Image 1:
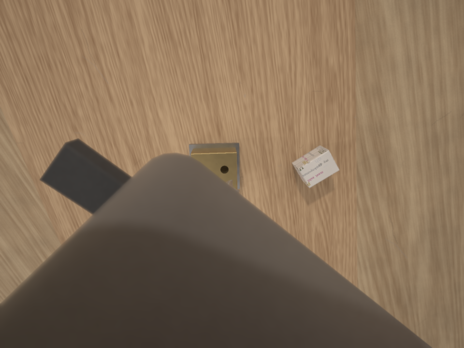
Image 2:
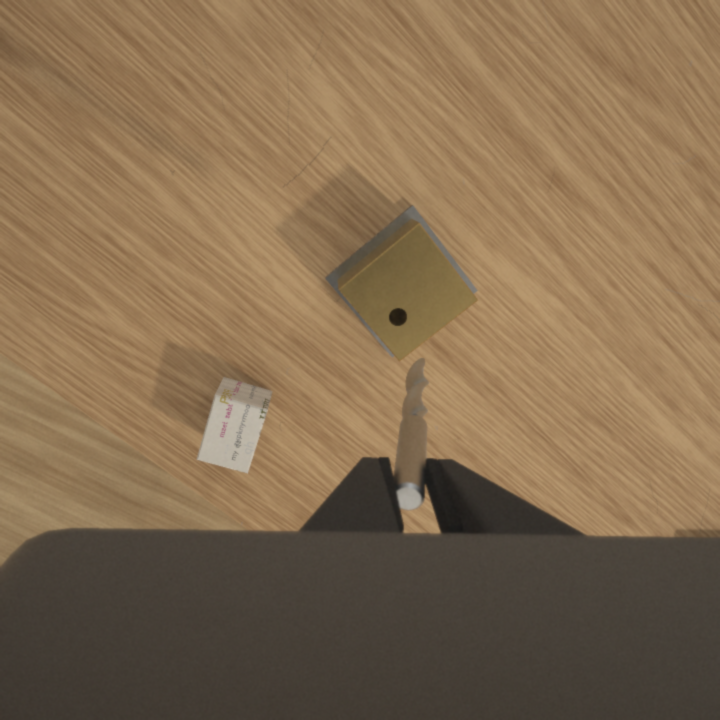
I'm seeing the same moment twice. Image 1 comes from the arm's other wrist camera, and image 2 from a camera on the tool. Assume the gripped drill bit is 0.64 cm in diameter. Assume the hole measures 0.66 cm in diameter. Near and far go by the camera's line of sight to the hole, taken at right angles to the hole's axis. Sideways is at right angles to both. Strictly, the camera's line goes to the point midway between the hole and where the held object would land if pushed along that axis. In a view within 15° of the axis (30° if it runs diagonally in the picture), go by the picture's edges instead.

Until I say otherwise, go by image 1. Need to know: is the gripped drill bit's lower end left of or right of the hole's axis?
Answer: right
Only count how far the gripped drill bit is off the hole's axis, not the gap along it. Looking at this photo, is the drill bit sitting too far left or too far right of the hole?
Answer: It's sitting too far right.
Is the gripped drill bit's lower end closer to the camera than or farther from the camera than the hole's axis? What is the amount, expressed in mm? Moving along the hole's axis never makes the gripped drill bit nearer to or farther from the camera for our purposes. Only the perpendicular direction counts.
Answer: closer, 4 mm
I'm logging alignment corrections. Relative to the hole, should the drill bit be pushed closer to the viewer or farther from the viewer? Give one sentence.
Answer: It should be pushed farther from the viewer.
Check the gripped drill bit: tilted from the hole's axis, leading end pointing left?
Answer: yes
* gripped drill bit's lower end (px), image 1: (228, 182)
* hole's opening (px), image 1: (224, 169)
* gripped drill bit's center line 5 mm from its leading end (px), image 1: (230, 185)
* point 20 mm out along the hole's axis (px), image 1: (225, 177)
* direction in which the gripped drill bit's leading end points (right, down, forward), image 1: [-0.24, -0.34, 0.91]
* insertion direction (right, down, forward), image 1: [-0.05, -0.31, 0.95]
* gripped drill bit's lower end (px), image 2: (418, 366)
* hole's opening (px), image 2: (398, 317)
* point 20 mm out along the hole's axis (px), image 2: (405, 332)
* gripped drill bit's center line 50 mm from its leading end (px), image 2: (410, 465)
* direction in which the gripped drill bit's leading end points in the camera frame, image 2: [0.13, -0.39, 0.91]
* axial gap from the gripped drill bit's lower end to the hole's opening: 42 mm
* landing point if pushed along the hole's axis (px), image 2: (400, 328)
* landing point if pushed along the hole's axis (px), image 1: (226, 164)
